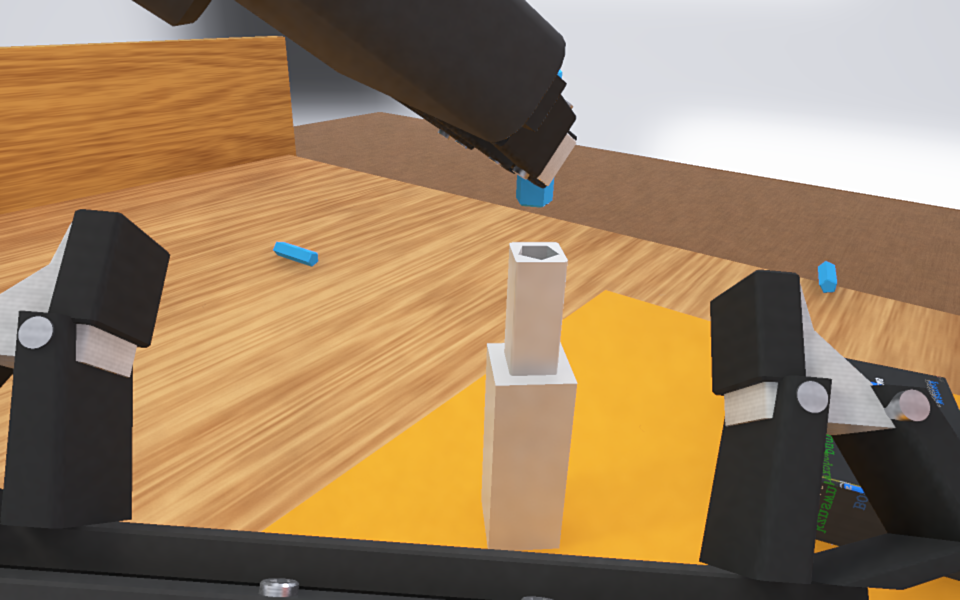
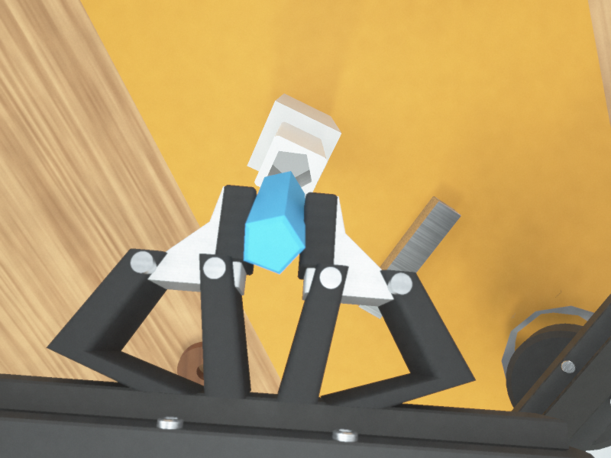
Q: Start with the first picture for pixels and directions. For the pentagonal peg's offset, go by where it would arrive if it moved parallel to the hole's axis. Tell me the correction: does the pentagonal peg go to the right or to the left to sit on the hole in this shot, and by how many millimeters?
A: To the right, 2.6 millimeters
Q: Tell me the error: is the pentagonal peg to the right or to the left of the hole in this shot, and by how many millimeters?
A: To the left, 2.6 millimeters
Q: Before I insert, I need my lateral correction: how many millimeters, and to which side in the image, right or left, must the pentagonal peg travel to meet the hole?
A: 2.6 mm, right
